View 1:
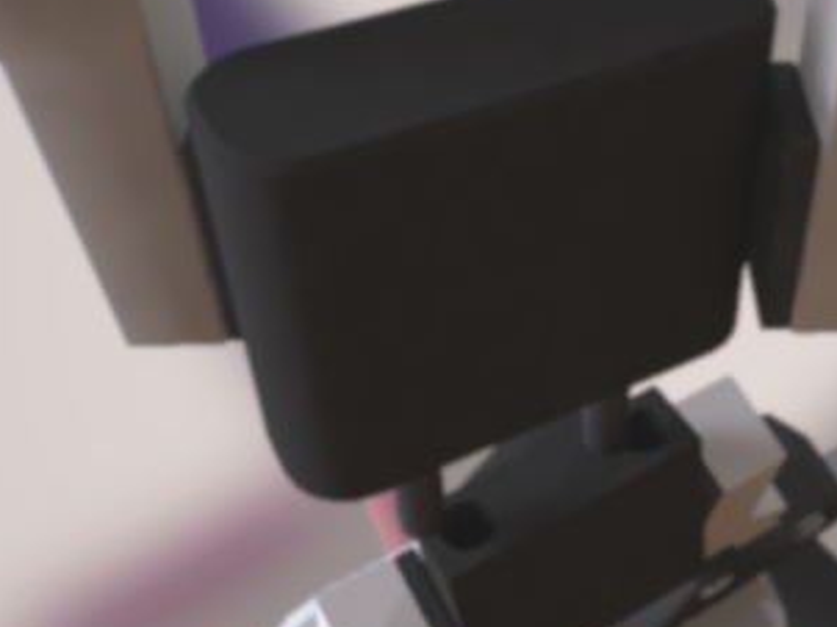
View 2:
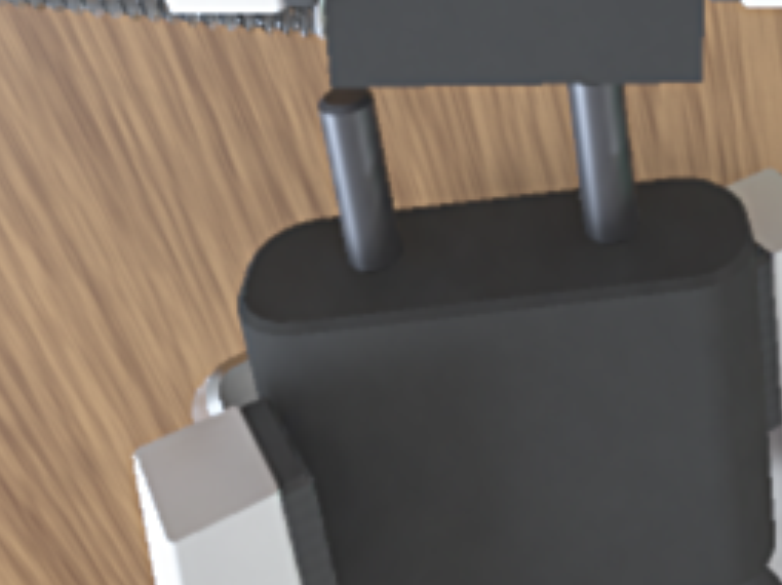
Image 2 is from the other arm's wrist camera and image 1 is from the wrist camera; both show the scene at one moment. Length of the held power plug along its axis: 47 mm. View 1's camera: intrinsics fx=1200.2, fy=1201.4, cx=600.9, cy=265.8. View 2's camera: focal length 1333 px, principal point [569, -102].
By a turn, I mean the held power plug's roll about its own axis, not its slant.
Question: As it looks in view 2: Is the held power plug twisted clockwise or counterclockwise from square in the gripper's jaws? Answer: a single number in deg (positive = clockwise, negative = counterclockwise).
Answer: 27.8
